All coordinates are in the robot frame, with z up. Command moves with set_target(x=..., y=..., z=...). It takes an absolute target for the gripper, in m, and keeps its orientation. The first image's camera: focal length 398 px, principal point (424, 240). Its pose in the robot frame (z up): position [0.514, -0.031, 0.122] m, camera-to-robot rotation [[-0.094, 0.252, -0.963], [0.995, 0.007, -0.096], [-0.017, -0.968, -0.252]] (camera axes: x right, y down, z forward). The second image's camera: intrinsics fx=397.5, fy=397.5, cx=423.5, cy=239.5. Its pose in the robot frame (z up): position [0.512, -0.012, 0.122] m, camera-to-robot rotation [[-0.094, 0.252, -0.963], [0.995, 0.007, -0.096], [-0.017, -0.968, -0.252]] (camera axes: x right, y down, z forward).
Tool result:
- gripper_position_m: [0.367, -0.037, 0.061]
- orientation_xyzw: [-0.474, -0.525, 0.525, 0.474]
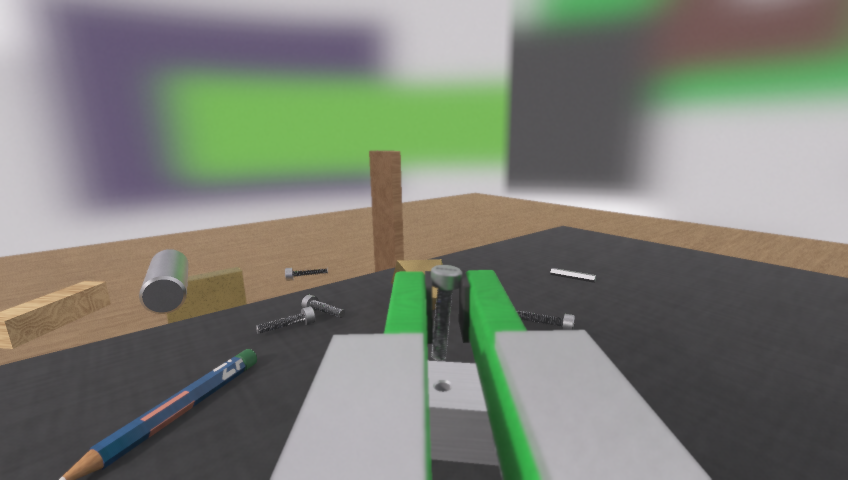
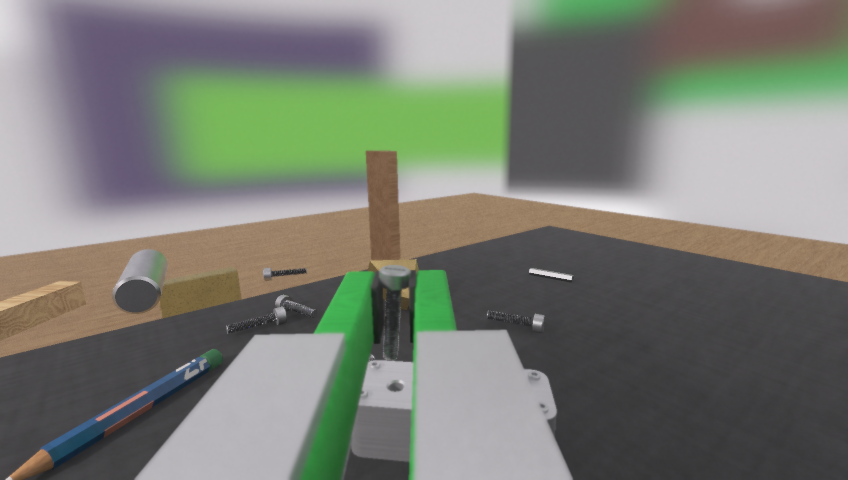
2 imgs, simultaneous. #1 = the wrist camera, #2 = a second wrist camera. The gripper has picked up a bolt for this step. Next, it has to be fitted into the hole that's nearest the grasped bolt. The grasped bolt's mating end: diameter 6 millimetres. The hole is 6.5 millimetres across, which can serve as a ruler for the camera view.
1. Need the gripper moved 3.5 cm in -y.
set_target(x=0.367, y=-0.072, z=0.061)

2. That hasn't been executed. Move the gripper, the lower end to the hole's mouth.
set_target(x=0.365, y=-0.036, z=0.047)
